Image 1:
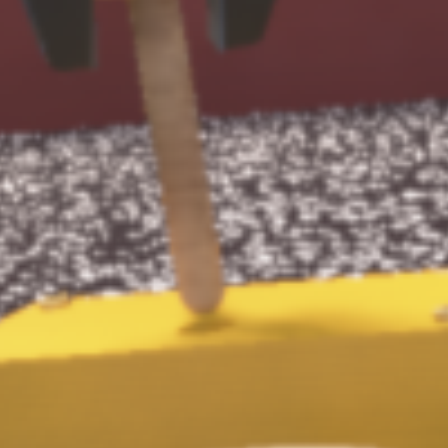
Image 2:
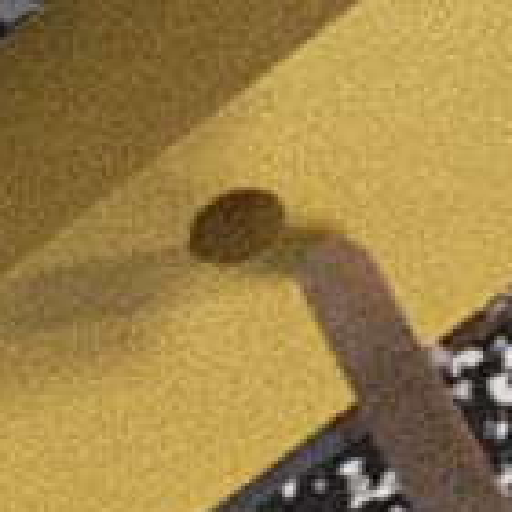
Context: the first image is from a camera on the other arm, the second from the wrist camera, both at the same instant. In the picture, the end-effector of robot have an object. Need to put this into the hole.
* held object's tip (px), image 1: (205, 312)
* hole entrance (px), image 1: (206, 326)
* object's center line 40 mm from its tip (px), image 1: (162, 55)
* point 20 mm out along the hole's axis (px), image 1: (184, 196)
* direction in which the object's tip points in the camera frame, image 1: [0.10, 0.96, 0.24]
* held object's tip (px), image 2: (324, 252)
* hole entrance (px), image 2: (237, 227)
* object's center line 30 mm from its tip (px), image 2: (456, 498)
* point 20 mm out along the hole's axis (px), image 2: (318, 388)
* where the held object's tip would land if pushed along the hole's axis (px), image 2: (324, 251)
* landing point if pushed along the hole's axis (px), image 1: (205, 313)

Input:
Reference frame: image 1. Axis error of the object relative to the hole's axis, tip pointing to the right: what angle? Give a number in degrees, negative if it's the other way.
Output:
0

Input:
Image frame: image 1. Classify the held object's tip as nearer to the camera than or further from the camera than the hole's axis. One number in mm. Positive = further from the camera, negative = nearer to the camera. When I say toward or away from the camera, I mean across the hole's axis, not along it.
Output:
+9.9

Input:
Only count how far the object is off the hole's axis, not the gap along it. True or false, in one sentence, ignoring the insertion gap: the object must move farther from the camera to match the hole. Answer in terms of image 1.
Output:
False, it must not move farther from the camera.

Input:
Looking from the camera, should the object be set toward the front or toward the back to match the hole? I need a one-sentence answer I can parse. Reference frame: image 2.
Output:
It should be set toward the front.

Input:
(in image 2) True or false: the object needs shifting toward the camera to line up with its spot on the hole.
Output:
True

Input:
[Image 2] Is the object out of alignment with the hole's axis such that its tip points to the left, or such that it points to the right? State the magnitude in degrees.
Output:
0°
